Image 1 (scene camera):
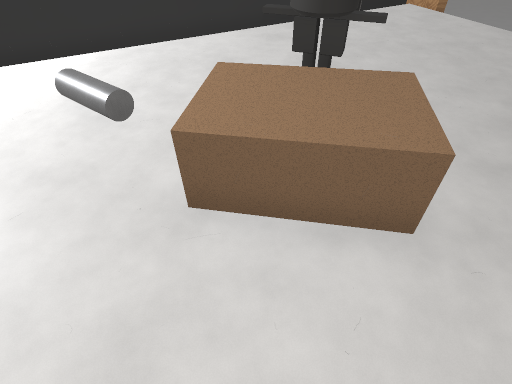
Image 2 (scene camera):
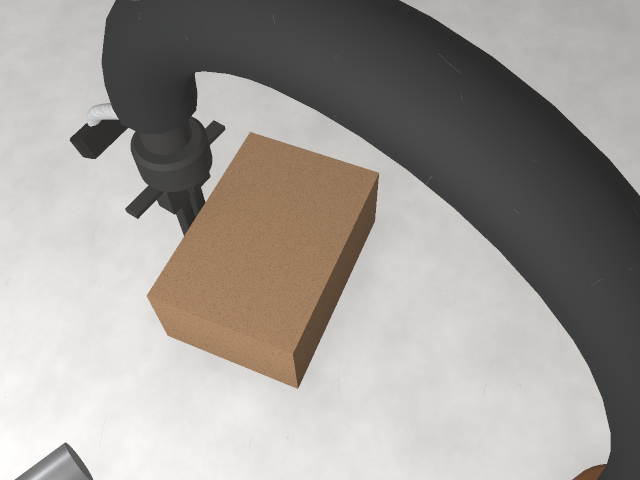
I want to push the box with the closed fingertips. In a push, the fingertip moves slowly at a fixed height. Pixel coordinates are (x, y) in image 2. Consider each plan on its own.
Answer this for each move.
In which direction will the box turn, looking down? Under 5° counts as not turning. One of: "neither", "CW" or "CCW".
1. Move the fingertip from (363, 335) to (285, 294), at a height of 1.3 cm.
CW
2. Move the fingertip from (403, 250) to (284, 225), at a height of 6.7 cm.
CCW
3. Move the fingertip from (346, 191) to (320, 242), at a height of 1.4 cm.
CW
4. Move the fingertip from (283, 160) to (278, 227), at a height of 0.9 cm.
neither
